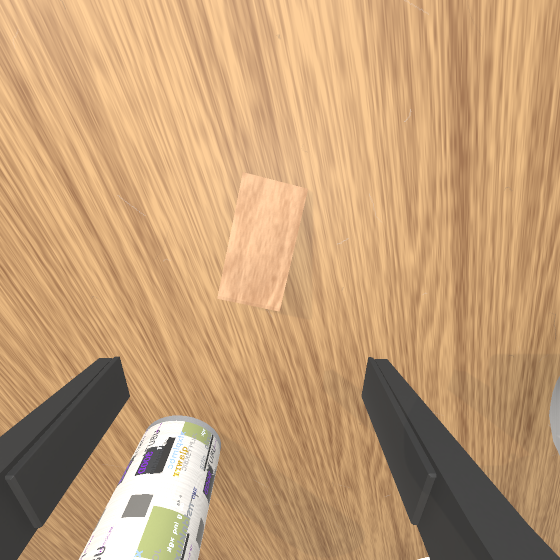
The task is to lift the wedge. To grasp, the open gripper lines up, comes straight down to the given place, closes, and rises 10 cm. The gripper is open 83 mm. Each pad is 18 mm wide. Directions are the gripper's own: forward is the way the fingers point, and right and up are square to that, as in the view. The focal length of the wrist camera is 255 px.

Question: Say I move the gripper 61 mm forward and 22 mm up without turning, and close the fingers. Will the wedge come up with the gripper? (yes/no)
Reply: no

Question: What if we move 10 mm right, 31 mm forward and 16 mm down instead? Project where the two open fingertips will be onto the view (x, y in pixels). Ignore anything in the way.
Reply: (188, 356) and (359, 356)

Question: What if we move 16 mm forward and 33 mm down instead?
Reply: (160, 408) and (343, 408)

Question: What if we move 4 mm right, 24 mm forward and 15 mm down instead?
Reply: (170, 363) and (352, 364)
